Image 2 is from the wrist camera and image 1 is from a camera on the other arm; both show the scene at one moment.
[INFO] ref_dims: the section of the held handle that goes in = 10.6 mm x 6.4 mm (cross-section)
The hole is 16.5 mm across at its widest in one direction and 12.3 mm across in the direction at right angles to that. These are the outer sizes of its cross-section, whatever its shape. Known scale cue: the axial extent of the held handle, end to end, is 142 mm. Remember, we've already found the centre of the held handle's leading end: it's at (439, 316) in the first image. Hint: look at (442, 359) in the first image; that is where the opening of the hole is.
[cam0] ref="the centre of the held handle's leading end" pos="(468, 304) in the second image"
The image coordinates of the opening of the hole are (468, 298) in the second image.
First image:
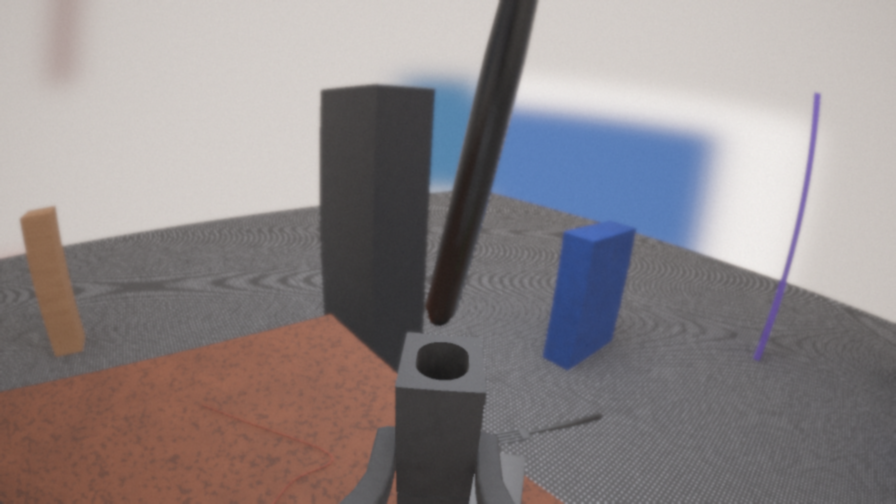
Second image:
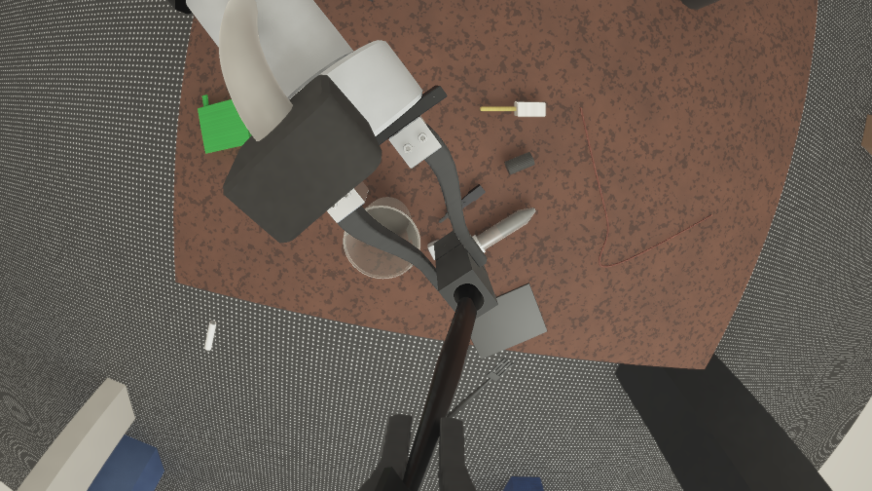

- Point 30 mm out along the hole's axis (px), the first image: (451, 236)
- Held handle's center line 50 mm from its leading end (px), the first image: (502, 70)
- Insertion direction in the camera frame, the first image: [-0.06, 0.95, 0.31]
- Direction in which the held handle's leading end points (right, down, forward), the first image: [-0.20, 0.85, 0.49]
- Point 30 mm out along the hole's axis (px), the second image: (477, 332)
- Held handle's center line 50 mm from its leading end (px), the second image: (449, 366)
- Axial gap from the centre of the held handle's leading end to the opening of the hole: 14 mm
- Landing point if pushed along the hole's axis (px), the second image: (465, 289)
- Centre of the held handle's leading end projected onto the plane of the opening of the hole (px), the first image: (436, 371)
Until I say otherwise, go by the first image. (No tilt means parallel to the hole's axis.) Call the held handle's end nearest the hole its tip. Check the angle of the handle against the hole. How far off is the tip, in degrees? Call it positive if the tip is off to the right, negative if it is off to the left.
-9°
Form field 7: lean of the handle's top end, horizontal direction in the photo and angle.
Right, 9°
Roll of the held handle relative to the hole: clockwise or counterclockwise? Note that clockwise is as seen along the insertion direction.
Clockwise
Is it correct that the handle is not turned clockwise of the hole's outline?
No
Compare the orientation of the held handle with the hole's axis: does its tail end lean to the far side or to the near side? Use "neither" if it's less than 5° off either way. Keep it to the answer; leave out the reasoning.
Near side
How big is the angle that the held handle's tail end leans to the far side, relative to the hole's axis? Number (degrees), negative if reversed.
-11
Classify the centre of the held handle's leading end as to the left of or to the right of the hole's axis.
Left
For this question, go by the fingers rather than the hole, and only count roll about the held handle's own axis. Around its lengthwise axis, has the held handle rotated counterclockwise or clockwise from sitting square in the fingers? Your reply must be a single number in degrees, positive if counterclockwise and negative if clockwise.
29
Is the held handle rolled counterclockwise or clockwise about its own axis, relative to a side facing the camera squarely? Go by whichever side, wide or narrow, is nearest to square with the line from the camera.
Clockwise
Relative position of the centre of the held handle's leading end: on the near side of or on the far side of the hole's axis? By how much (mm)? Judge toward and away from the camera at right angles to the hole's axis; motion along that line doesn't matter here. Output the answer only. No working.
Near side, 5 mm
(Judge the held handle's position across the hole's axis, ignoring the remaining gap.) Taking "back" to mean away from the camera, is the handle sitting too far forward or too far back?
too far forward
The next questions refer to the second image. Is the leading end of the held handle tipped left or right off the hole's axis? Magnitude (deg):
Right, 12°
